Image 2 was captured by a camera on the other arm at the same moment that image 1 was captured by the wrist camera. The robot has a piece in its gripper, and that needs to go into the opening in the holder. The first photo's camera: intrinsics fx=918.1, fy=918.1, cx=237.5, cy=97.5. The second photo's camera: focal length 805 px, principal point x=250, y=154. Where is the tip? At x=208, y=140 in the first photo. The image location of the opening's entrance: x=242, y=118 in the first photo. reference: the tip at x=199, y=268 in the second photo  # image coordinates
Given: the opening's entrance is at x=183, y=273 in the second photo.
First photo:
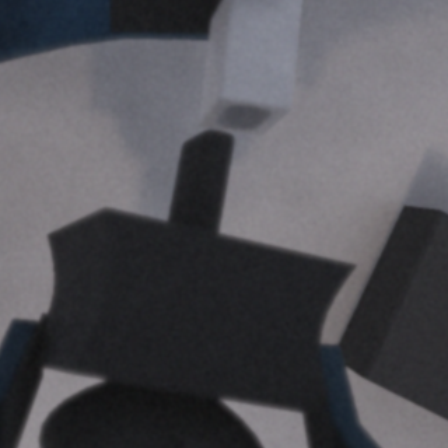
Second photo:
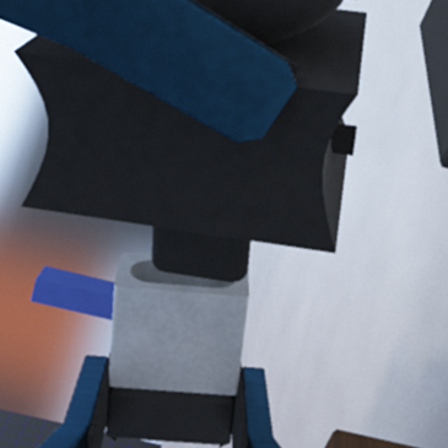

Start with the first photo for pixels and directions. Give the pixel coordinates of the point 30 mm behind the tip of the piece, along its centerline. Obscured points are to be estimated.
x=163, y=388
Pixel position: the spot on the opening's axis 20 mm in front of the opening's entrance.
x=224, y=280
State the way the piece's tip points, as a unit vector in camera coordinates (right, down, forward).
[0.16, -0.94, 0.30]
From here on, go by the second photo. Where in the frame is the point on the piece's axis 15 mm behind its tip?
x=206, y=156
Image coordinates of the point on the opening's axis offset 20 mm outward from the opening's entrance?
x=197, y=125
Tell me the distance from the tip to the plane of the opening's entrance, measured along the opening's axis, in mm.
3.0 mm
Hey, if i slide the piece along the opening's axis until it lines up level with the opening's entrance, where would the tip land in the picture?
x=197, y=290
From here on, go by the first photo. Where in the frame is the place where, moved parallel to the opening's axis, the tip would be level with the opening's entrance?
x=210, y=116
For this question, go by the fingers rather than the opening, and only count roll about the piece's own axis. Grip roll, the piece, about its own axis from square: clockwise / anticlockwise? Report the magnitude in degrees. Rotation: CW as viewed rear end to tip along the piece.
Clockwise, 18°
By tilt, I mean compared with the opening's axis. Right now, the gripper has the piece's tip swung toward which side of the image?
Right
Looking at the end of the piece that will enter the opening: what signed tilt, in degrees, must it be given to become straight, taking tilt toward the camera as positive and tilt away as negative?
3°
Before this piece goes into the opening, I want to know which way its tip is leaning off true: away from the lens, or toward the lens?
Away from the lens
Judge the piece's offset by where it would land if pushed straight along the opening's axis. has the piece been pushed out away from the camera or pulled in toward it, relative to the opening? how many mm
pushed out away from the camera, 1.2 mm
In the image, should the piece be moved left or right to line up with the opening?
Right
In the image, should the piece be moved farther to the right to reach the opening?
Yes
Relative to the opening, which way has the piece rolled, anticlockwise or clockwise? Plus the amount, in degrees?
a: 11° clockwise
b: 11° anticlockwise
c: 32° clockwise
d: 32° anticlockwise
a
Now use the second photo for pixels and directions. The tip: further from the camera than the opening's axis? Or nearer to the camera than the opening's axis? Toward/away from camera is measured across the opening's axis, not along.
Nearer
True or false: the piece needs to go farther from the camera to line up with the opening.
True
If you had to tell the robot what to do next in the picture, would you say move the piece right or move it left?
I'd say move it left.
